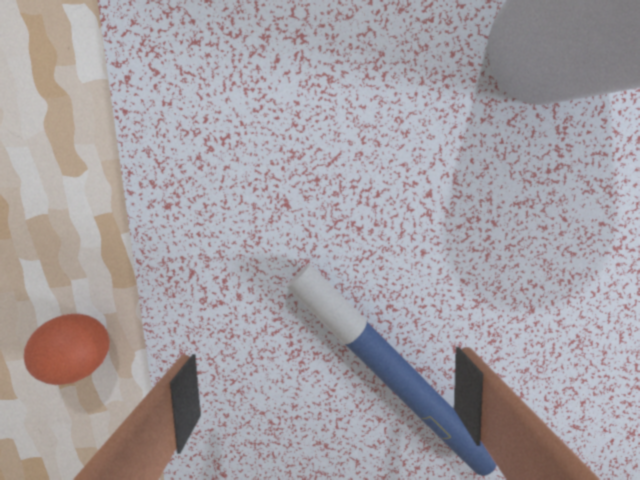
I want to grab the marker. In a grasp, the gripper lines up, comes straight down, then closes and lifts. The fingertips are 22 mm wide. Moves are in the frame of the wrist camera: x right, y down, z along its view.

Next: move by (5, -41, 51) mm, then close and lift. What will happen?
A finger catches its edge, and pushes it aside.
